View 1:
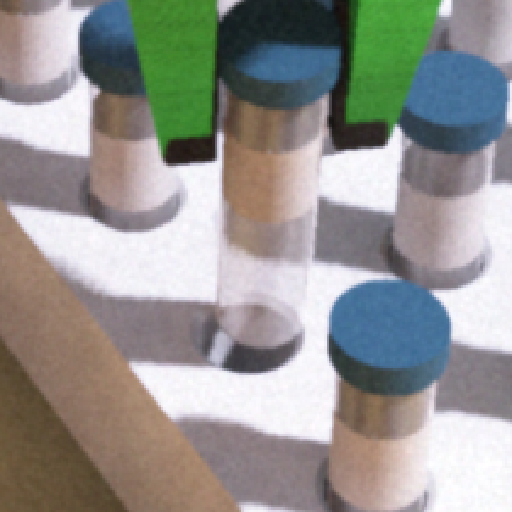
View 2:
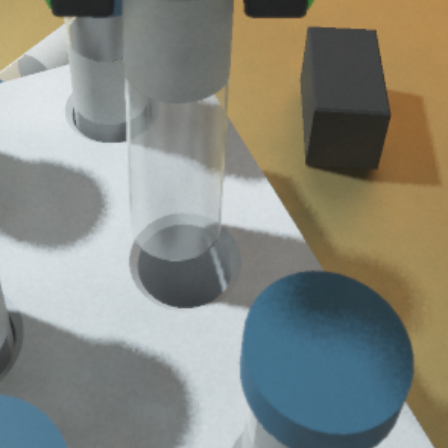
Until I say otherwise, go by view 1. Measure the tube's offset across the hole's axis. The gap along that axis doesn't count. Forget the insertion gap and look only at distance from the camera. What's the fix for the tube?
Move it away from the camera.
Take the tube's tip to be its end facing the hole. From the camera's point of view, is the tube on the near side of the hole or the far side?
The near side.
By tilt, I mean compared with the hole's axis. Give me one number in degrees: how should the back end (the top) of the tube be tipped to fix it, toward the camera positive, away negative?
-6°
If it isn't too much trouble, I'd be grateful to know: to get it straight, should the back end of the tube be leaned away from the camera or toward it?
Away
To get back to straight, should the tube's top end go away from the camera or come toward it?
Away
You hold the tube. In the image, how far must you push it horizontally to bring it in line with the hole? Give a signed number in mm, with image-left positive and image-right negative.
+2.0 mm
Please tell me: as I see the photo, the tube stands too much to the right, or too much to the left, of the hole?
Too much to the right
